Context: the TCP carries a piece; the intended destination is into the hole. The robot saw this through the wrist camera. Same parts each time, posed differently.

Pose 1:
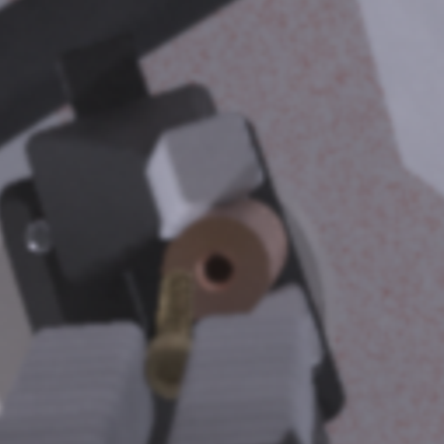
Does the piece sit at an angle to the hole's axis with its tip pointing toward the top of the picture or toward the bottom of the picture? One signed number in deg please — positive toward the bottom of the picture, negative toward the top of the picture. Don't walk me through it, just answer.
-9.2

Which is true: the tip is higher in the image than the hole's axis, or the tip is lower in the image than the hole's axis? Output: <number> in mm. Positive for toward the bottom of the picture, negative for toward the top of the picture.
0.1

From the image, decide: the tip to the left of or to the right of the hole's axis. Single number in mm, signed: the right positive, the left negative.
-2.7
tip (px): (178, 284)
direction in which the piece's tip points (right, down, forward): [-0.12, -0.13, 0.98]

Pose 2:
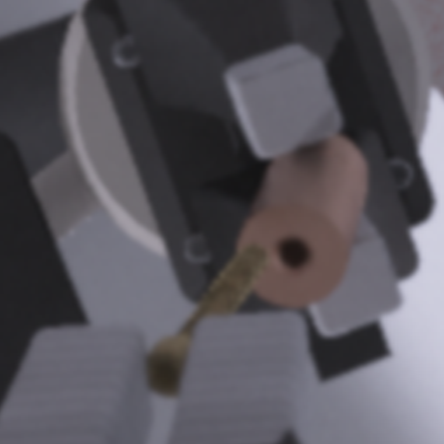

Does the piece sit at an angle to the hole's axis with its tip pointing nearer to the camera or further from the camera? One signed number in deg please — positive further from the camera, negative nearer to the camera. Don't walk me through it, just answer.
-3.8

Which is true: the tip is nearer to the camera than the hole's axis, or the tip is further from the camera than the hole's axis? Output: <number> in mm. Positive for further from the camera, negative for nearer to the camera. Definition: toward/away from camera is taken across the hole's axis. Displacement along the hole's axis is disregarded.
-1.3

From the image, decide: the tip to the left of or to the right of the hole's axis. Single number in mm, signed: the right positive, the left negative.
-3.4
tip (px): (255, 256)
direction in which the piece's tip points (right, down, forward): [0.21, -0.26, 0.94]

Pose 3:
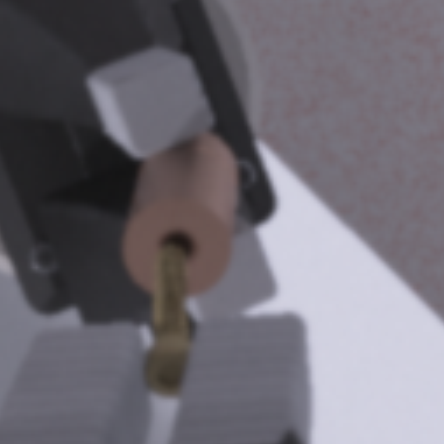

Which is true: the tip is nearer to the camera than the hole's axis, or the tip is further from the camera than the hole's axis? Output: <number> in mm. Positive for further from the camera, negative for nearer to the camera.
-3.0

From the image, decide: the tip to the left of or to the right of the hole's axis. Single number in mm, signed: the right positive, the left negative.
-0.5
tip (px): (170, 260)
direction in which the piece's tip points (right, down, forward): [-0.15, -0.25, 0.96]
